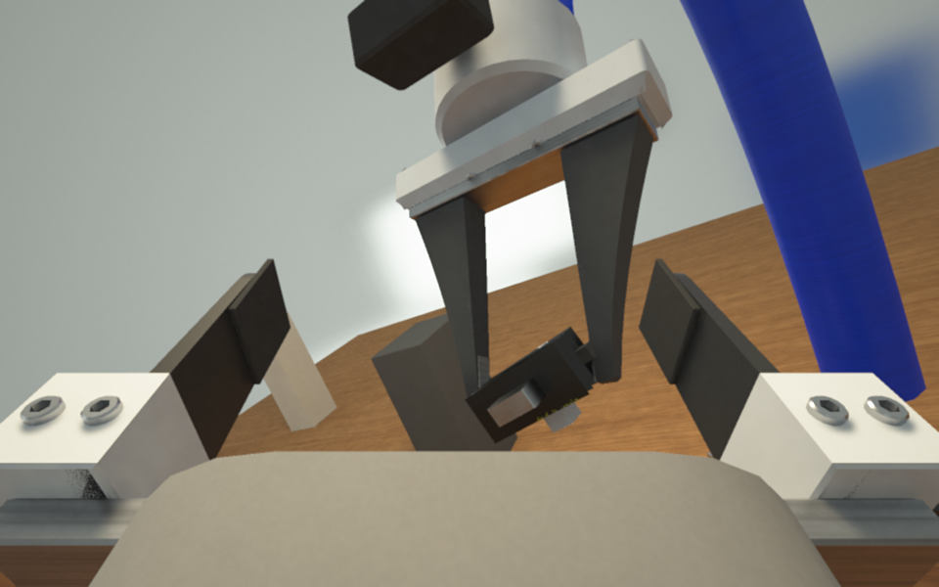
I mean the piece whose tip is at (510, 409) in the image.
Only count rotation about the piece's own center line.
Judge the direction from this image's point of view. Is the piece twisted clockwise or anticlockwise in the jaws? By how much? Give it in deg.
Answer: 19 deg anticlockwise

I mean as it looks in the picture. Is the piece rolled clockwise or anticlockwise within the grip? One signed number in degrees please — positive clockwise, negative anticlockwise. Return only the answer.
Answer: -19

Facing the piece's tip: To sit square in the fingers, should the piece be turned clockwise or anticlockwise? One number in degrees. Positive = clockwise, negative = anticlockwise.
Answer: 19

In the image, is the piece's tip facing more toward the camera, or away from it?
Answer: Toward
